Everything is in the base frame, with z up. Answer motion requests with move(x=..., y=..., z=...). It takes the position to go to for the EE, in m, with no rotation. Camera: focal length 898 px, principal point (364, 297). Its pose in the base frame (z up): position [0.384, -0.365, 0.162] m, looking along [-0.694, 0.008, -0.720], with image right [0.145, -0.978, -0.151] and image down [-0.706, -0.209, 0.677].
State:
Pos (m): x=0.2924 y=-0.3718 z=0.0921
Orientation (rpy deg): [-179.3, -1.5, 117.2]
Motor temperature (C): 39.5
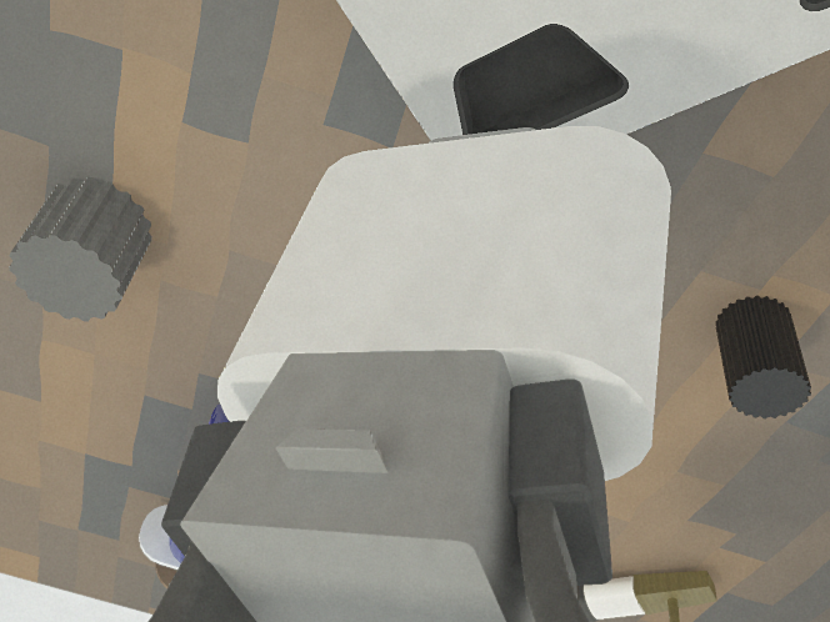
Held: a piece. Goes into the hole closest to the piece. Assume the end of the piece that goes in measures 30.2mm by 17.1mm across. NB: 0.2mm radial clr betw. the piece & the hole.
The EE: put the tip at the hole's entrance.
move(x=0.2973, y=-0.3761, z=0.0708)

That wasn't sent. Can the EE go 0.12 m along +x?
move(x=0.4124, y=-0.3718, z=0.0921)
